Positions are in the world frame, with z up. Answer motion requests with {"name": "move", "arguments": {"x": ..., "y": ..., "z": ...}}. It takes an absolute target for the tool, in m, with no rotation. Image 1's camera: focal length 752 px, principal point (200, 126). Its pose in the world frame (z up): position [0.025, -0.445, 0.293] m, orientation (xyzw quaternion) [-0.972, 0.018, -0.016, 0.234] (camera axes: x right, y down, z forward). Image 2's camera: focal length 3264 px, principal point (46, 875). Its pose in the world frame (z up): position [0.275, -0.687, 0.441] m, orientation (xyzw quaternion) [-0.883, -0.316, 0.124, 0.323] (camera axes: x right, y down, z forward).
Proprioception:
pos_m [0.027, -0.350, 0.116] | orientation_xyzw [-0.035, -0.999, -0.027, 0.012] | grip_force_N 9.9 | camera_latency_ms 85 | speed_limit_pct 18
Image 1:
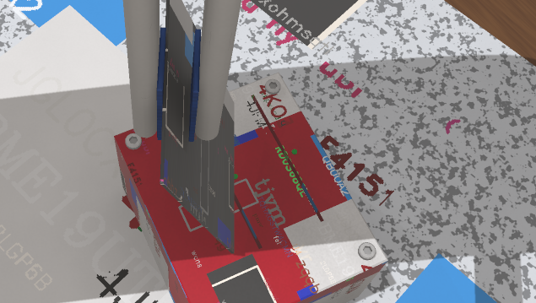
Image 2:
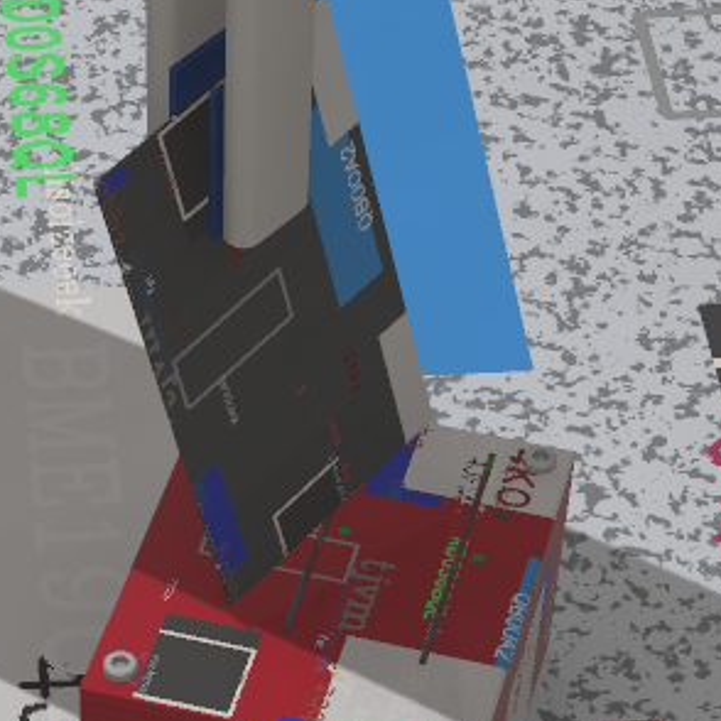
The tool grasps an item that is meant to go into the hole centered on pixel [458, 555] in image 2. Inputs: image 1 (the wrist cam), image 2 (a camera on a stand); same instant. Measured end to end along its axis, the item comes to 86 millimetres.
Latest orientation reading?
[-0.035, -0.999, -0.027, 0.012]
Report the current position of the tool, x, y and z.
[0.027, -0.350, 0.116]
